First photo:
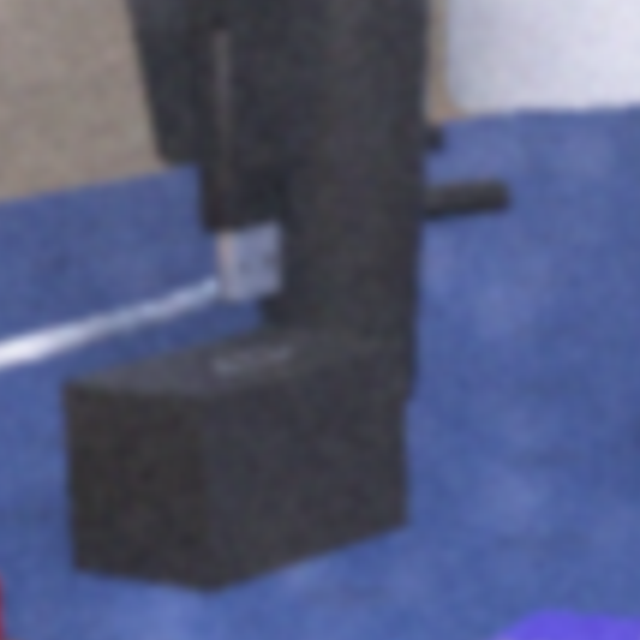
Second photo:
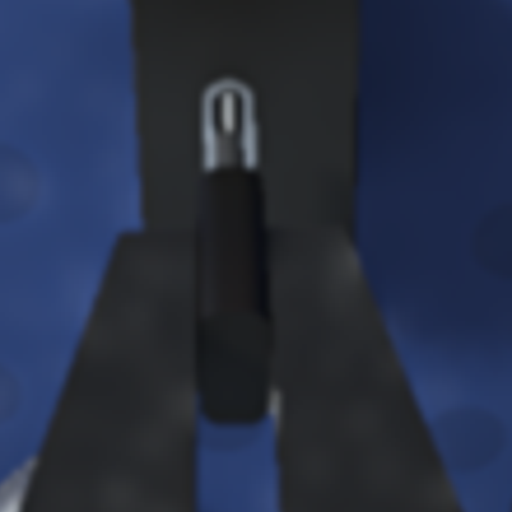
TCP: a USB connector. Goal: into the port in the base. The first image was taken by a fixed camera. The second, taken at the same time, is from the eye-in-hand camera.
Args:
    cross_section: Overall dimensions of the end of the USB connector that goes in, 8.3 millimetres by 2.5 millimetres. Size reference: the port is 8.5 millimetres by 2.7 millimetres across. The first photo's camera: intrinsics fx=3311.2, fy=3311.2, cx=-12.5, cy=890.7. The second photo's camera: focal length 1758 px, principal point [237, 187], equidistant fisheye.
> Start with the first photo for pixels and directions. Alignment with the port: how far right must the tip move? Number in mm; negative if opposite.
0
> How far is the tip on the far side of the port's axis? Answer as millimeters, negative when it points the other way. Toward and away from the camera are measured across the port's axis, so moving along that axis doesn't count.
0
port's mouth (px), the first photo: [251, 358]
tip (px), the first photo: [248, 295]
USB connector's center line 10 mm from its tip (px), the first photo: [243, 196]
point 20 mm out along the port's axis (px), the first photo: [241, 159]
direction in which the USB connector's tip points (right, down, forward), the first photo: [0.07, 0.94, 0.34]
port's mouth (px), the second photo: [229, 132]
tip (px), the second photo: [230, 171]
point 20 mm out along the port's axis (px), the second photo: [232, 264]
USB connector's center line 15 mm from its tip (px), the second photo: [232, 275]
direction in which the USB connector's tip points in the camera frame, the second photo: [-0.02, -0.53, 0.85]
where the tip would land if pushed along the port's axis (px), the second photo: [229, 132]
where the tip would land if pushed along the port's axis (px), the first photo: [251, 358]
